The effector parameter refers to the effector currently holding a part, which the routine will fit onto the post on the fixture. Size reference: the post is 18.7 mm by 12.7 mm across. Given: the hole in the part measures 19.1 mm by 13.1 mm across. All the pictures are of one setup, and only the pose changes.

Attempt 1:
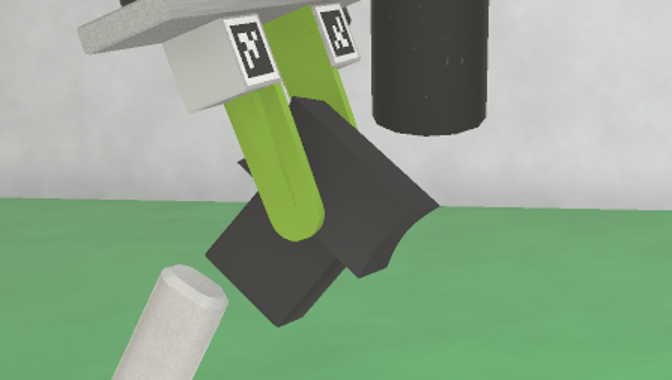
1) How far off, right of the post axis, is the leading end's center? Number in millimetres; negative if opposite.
+13.0
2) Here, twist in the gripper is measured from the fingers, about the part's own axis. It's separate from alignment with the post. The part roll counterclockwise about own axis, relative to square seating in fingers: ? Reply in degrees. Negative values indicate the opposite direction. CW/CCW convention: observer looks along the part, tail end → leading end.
-2
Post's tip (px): [198, 281]

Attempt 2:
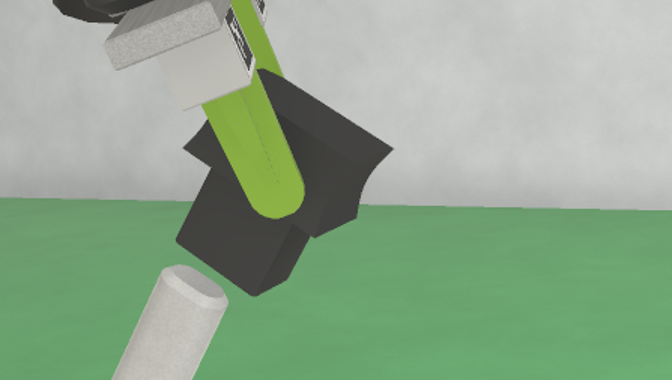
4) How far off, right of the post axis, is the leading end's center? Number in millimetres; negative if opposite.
+5.4
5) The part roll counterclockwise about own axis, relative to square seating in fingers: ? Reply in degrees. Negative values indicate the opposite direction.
-27
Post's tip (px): [198, 281]

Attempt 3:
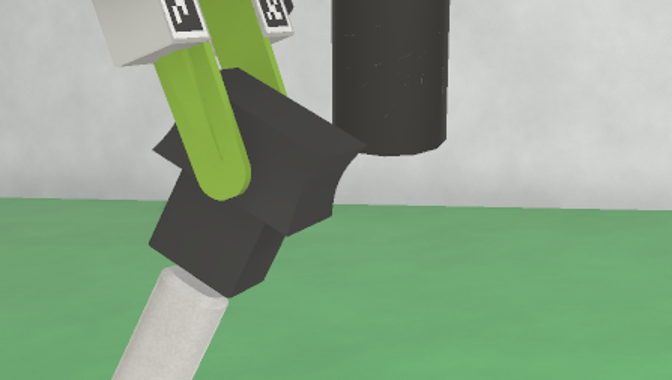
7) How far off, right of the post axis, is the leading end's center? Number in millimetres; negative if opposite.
0.0
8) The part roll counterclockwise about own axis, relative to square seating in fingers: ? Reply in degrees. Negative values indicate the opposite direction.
0
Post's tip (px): [198, 281]

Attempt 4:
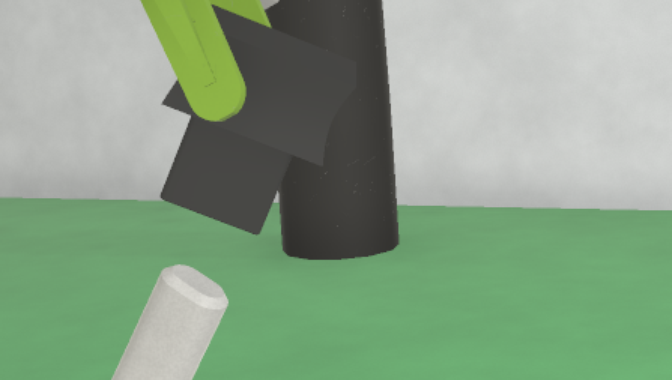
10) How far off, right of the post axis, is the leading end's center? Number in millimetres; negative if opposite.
-4.5
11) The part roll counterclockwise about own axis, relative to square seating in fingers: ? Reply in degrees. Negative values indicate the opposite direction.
+24
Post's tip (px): [198, 281]

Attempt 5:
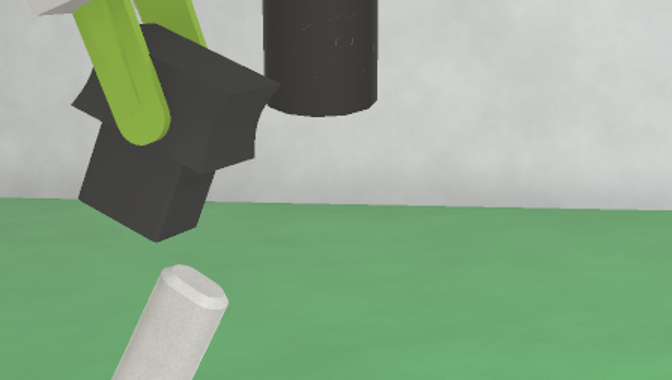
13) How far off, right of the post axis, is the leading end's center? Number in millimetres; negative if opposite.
-20.6
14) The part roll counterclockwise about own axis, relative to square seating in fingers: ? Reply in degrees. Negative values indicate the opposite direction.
-5
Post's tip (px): [198, 281]

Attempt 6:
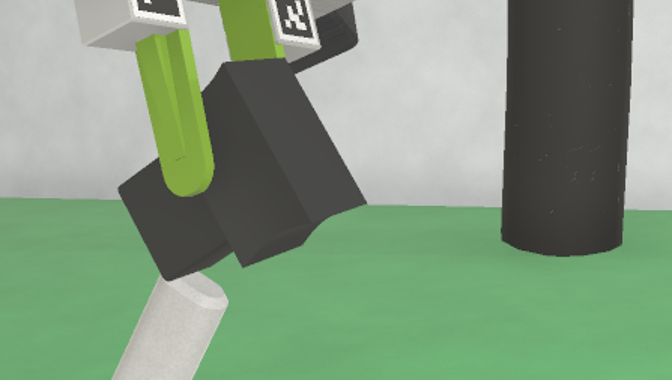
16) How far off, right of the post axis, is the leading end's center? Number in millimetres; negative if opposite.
-12.5
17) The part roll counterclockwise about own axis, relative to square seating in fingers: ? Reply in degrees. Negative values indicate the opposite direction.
+11
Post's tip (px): [198, 281]

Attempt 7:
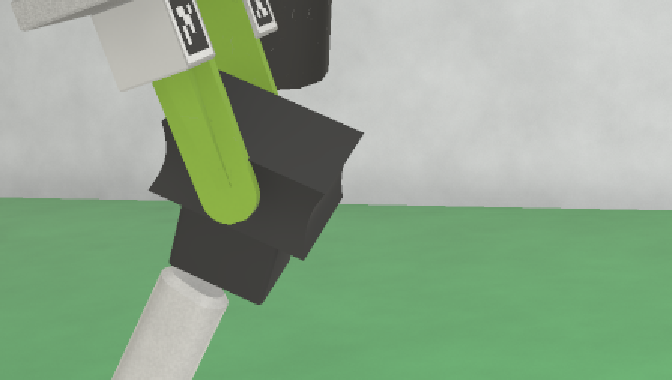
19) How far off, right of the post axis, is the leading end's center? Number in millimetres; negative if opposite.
+5.1
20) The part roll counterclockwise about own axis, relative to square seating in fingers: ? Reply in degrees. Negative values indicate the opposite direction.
-1
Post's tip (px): [198, 281]

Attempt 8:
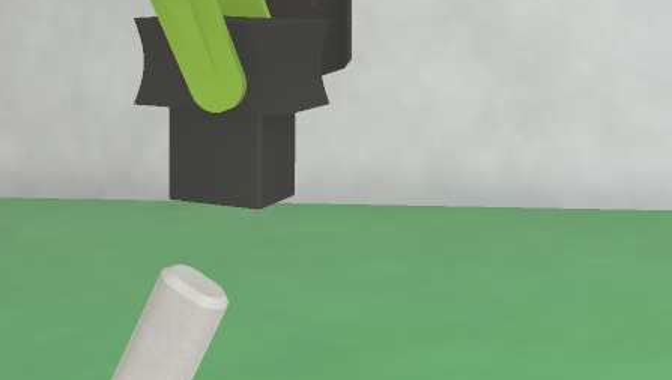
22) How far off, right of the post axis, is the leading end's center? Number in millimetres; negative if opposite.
-1.1
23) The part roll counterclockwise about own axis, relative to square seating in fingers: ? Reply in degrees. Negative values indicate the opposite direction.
-9
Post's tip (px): [198, 281]
